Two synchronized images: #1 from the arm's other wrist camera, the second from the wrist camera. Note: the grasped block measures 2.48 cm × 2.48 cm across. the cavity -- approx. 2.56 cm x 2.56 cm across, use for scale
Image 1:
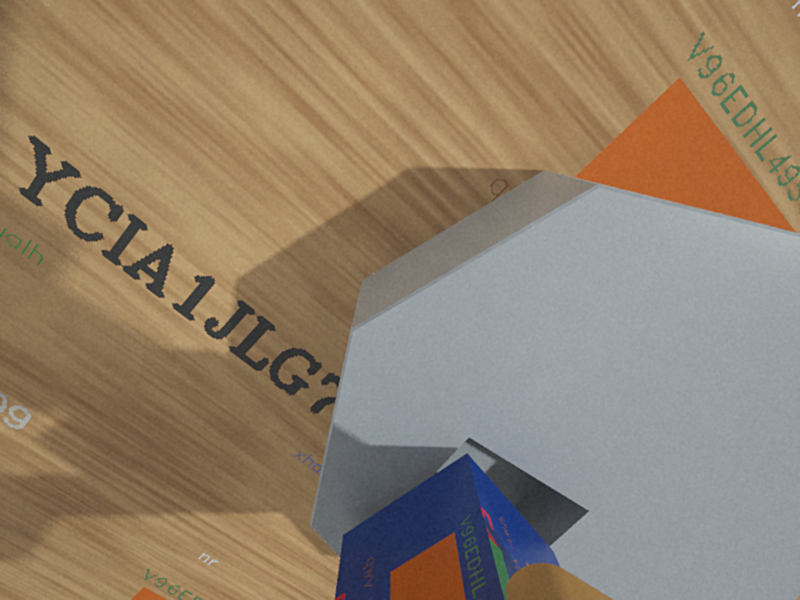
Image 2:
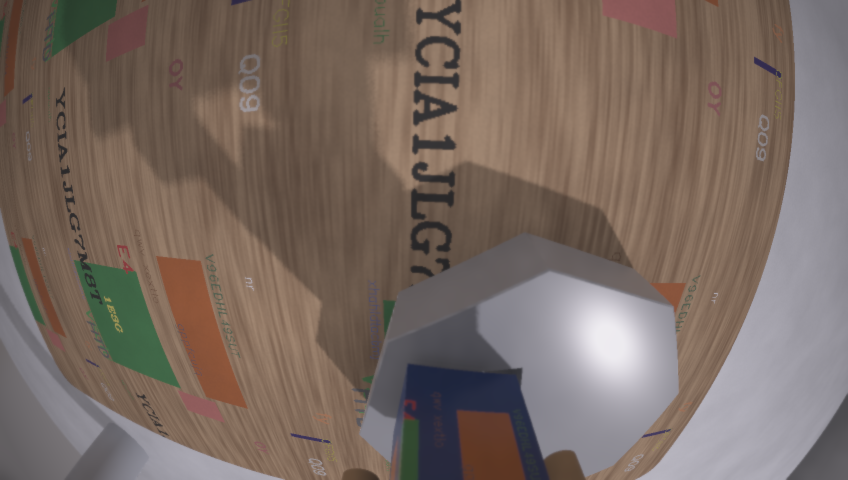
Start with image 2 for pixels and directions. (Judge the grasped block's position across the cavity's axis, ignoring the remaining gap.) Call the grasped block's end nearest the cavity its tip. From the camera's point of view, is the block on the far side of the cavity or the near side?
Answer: The near side

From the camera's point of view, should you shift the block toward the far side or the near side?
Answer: The far side

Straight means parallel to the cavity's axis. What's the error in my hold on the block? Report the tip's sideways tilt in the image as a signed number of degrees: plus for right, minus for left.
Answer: -3°

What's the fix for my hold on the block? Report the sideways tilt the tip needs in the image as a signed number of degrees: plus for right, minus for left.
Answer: 3°

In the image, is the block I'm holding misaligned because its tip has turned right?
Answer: No

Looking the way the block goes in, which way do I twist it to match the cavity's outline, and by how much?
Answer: Counterclockwise, 16°

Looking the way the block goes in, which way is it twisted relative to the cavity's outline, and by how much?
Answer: Clockwise, 16°

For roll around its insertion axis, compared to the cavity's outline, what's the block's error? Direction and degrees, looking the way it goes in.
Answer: Clockwise 16°

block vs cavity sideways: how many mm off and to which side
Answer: 4 mm, left

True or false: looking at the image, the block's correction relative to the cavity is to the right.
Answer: True

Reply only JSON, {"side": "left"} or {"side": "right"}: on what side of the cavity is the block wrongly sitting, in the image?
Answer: {"side": "left"}
